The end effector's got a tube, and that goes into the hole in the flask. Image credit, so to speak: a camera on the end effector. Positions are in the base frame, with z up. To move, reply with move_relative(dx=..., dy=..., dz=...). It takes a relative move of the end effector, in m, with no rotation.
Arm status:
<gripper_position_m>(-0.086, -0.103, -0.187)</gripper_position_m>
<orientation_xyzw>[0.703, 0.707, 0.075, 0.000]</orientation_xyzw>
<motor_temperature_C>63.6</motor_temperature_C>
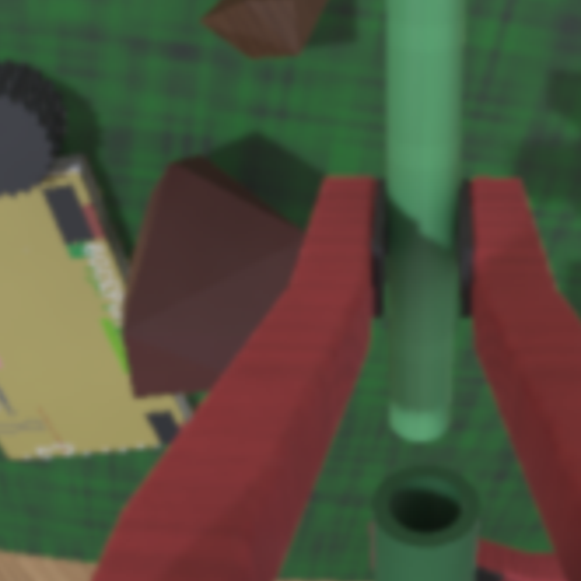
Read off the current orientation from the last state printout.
[0.703, 0.707, 0.075, 0.000]

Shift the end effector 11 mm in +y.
move_relative(dx=0.000, dy=0.011, dz=0.000)
